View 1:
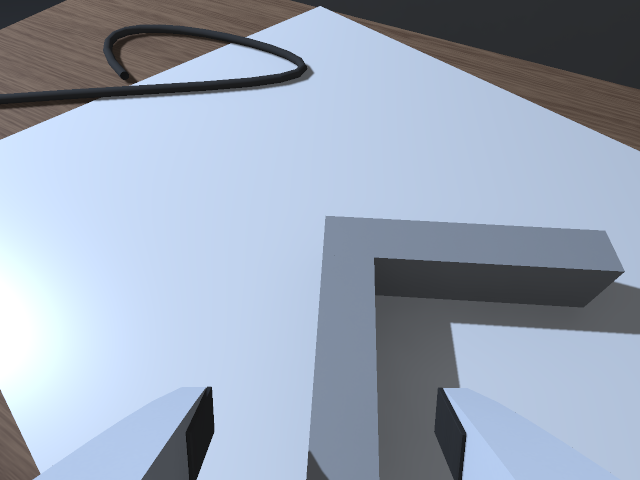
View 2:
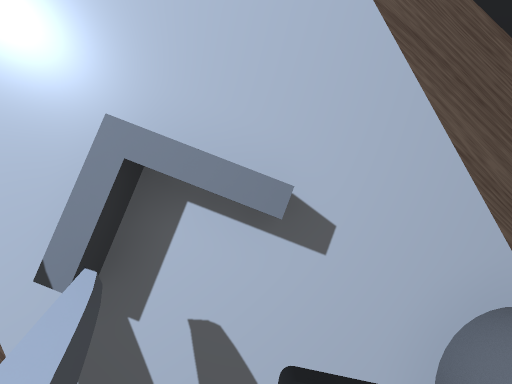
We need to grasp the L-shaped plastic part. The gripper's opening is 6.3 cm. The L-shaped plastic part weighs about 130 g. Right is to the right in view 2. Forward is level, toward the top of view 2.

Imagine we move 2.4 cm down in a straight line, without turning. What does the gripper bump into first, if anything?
Nothing
